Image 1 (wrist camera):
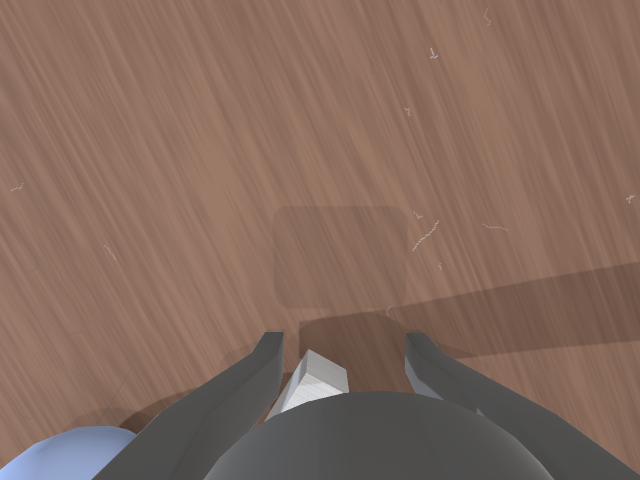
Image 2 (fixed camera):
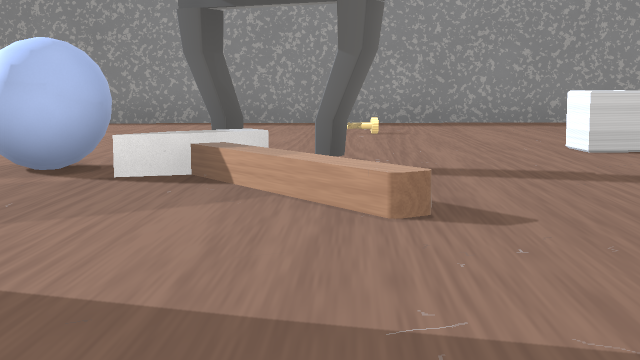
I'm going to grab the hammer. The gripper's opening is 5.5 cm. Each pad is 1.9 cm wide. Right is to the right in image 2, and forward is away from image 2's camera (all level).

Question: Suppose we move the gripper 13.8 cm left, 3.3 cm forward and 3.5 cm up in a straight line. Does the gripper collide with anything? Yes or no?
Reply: Yes
